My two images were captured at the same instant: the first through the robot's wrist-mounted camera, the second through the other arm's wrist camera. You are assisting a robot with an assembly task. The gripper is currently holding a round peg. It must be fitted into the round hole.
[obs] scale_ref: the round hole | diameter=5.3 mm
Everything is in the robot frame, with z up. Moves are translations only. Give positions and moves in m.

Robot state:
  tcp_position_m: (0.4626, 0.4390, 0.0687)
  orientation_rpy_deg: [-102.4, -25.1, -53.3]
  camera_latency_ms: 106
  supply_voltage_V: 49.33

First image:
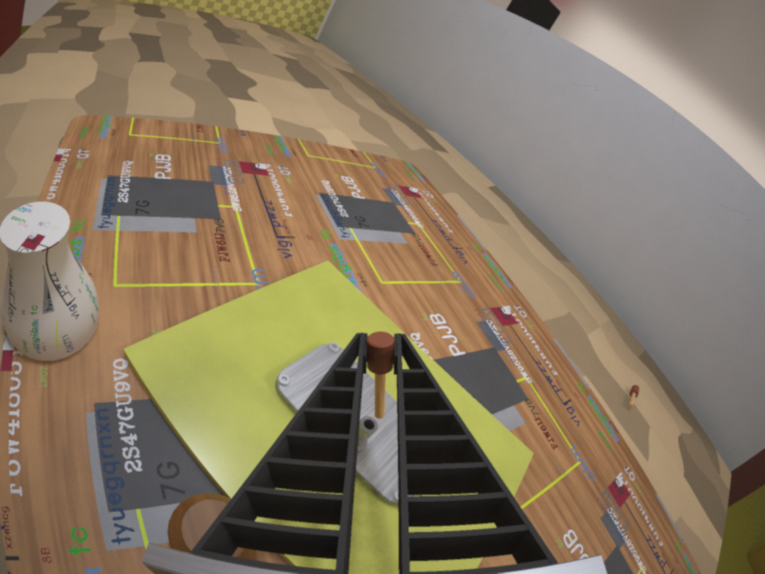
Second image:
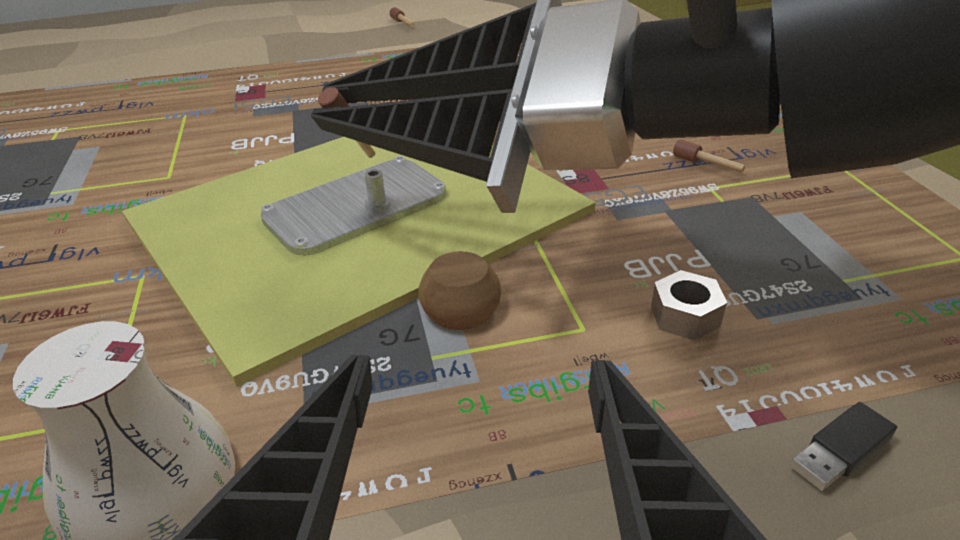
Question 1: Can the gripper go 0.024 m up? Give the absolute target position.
(0.4626, 0.4390, 0.0927)
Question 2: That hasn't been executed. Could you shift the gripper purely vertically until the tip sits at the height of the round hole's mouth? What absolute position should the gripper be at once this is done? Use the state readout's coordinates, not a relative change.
(0.4626, 0.4390, 0.0587)
